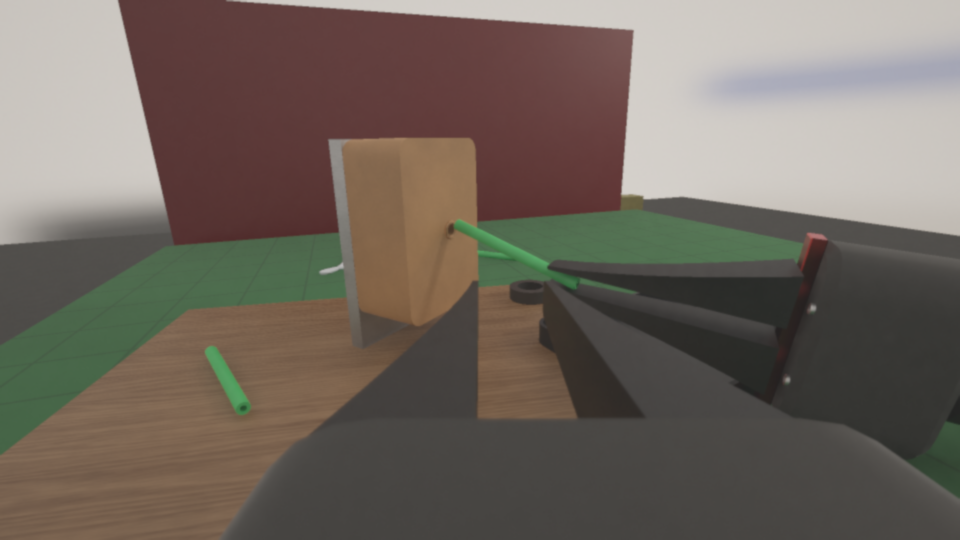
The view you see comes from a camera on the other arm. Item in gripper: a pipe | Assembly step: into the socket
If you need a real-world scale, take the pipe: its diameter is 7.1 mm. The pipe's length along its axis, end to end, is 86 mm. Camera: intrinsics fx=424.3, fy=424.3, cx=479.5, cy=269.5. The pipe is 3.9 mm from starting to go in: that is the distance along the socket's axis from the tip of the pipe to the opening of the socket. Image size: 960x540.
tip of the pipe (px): (457, 224)
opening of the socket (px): (451, 230)
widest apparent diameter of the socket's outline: 11 px
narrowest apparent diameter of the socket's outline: 6 px
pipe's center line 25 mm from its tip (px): (489, 240)
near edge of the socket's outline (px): (448, 229)
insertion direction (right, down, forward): [-0.85, -0.14, 0.51]
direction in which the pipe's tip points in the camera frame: [-0.81, -0.44, 0.40]
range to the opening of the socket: 27.6 cm
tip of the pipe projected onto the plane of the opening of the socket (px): (452, 223)
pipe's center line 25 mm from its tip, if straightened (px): (490, 227)
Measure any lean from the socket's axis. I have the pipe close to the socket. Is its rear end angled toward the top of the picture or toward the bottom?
Bottom
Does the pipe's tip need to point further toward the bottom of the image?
Yes
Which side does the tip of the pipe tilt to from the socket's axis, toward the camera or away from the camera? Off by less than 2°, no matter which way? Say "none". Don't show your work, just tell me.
toward
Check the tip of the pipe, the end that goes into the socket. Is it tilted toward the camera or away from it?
Toward the camera
